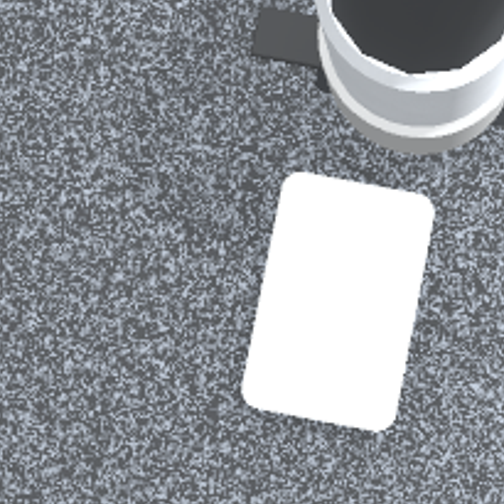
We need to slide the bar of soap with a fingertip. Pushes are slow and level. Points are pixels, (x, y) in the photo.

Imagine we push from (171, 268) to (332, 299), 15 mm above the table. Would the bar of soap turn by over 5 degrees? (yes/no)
no

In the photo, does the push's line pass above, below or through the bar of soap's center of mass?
Through it
